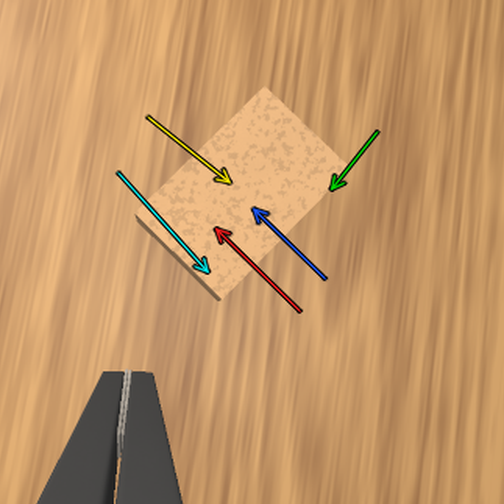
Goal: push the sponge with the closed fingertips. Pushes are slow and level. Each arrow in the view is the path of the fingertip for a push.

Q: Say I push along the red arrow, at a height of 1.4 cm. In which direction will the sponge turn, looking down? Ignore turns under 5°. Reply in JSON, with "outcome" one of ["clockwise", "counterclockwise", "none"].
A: {"outcome": "clockwise"}
